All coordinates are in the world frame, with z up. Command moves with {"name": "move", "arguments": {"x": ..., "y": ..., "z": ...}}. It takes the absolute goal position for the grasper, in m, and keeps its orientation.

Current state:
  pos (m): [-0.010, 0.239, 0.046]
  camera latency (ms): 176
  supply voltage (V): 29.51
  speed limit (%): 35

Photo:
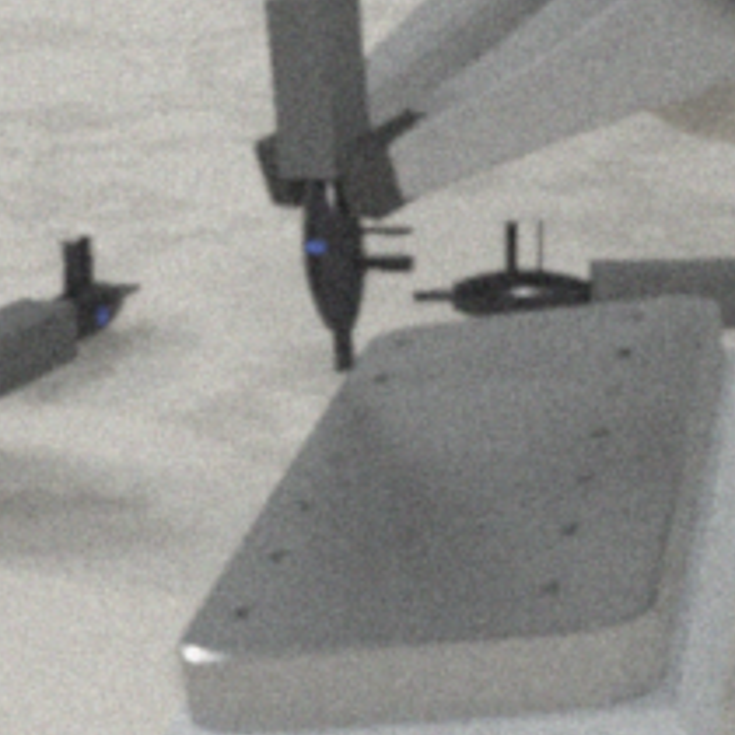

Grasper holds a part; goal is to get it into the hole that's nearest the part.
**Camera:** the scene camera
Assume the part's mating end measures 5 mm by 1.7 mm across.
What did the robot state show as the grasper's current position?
[-0.010, 0.239, 0.046]
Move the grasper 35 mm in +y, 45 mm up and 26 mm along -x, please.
{"name": "move", "arguments": {"x": -0.036, "y": 0.274, "z": 0.091}}
